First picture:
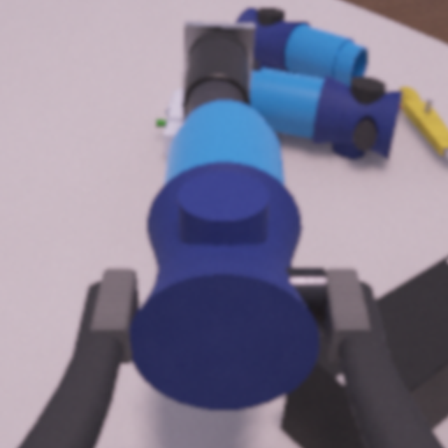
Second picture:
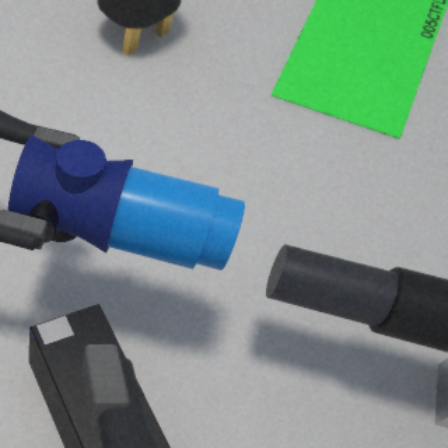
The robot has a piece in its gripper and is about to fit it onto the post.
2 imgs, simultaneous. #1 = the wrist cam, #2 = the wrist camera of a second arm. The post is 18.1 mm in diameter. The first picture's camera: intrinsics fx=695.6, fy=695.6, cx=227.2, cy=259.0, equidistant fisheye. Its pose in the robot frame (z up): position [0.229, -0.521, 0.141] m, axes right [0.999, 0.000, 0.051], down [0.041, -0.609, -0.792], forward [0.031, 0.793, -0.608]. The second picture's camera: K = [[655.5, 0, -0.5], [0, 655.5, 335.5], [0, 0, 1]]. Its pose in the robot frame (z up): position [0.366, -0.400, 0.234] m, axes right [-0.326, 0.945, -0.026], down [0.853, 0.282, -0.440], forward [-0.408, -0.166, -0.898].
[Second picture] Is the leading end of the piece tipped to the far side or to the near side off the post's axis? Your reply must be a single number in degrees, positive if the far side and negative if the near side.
0

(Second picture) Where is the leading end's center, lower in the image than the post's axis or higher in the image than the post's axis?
Higher

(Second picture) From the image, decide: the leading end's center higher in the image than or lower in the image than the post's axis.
Higher

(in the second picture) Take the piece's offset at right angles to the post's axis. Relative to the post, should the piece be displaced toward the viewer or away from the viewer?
Away from the viewer
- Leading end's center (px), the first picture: (224, 142)
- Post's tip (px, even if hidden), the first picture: (214, 159)
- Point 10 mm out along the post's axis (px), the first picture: (213, 178)
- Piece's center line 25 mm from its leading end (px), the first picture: (224, 199)
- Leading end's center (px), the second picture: (232, 236)
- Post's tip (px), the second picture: (276, 271)
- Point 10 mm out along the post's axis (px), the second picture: (245, 263)
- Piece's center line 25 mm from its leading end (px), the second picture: (153, 215)
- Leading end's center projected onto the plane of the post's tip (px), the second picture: (292, 251)
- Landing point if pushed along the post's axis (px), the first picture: (225, 110)
